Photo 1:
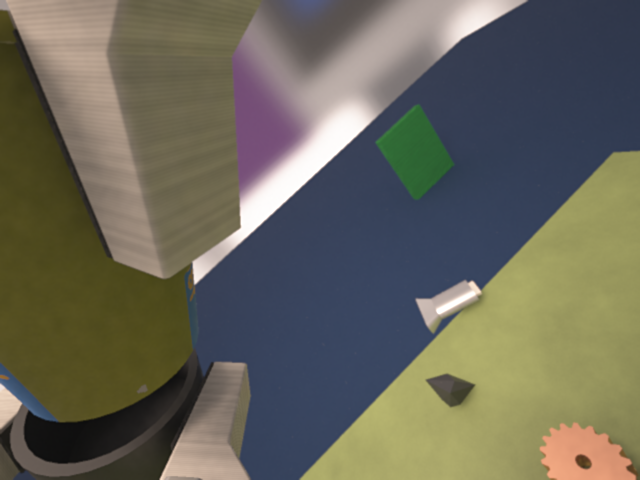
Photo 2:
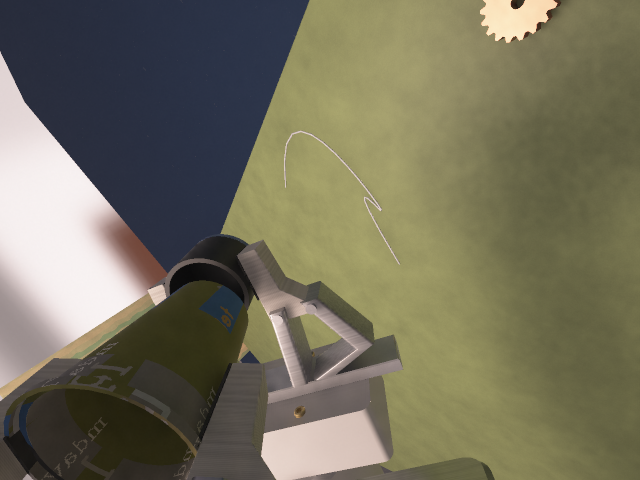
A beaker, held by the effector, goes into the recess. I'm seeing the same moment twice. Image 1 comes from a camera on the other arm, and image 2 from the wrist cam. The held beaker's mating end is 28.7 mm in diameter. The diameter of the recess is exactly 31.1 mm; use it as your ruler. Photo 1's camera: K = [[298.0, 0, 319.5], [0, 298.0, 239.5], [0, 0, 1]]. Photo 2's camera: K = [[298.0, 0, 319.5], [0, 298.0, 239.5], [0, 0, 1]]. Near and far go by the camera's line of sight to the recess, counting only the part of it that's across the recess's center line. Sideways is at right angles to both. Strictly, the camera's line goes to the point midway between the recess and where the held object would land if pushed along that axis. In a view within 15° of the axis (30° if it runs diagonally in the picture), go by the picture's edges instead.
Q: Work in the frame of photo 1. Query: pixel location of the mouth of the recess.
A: (114, 383)

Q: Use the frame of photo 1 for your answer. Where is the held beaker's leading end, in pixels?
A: (120, 348)

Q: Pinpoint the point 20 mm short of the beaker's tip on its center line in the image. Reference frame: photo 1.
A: (83, 261)

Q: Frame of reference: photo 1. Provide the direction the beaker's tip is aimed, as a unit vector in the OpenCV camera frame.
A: [0.00, 0.89, 0.46]

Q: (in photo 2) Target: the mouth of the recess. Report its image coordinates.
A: (207, 296)

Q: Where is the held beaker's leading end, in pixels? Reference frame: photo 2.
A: (209, 315)

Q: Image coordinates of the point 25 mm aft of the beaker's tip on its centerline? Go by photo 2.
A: (172, 367)

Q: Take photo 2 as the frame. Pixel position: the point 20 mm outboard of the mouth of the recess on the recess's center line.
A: (184, 329)

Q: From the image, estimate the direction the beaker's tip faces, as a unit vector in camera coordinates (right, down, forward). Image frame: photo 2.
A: [0.08, -0.36, 0.93]

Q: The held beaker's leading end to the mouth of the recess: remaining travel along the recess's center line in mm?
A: 14 mm

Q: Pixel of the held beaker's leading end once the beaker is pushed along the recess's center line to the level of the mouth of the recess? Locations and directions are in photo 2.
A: (222, 293)

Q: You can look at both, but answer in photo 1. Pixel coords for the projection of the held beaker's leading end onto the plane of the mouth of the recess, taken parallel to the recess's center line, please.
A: (141, 390)

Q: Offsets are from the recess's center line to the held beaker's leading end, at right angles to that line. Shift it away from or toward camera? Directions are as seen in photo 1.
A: Away

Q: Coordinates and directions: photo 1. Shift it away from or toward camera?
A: Away

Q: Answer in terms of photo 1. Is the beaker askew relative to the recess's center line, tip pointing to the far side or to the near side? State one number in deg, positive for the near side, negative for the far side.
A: 2.5

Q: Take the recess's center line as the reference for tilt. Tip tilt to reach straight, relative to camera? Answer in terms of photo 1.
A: 2.5° away from the camera.

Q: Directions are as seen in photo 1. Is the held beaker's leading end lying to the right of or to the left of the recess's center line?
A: Right

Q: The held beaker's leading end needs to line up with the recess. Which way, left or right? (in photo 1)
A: Left

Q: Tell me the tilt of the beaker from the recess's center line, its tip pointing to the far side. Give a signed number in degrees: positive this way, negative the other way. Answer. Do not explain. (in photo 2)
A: 1.5

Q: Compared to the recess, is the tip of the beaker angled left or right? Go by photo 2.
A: Right.

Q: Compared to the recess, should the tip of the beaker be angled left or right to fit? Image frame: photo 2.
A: Left.

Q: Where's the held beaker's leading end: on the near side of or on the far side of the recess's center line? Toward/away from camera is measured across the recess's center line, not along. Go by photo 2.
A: Near side

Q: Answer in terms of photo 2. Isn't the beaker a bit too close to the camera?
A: Yes
